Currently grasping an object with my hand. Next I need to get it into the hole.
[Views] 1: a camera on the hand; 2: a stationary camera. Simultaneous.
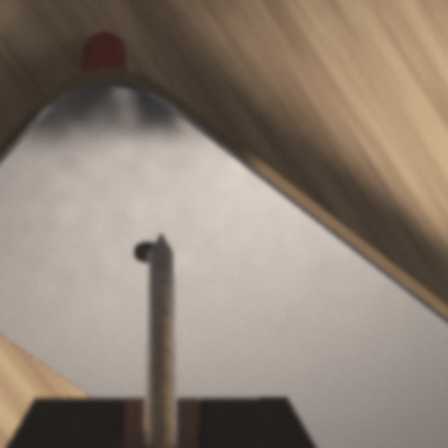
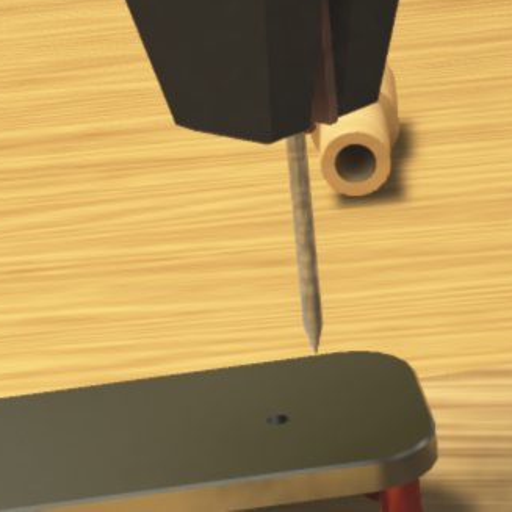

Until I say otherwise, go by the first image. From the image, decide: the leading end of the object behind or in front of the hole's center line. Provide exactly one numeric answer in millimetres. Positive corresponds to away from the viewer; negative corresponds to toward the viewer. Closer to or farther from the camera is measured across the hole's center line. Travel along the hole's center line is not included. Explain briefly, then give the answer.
The first image: leading end at [161, 234], hole at [146, 251]
The second image: leading end at [315, 352], hole at [277, 419]
Let g be the gap along the axis, d the offset away from the first image's camera, and s the offset to the right in the first image
s ≈ 1.6 mm
In the first image it looks -1.5 mm out along the axis: 0.52 g + 0.85 d - 0.01 s = -1.5
In the second image it looks 7.3 mm out along the axis: 0.9 g + 0.29 d - 0.32 s = 7.3
Solving: g = 11.5 mm, d = -8.8 mm
=> -8.8
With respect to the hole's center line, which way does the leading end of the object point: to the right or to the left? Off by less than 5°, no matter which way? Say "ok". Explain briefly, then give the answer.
Leading end at [161, 234]
20 mm back along its center line: [161, 371]
If it were straight, that would be at [174, 367]
The difference has a component of 13.1 px to the left
At about 12.74 px/mm, that's 13.1 / 12.74 = 1.0 mm
Its rear end leans asin(1.0 / 20) = 3° that way, so its leading end points to the right
=> ok
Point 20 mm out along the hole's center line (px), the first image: [154, 371]
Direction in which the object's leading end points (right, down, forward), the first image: [-0.01, -0.32, 0.95]
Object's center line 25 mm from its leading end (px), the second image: [297, 151]
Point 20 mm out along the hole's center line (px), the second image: [259, 269]
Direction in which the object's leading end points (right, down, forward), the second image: [0.11, 0.96, 0.25]
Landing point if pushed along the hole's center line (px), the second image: [326, 440]
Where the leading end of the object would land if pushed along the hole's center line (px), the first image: [155, 175]
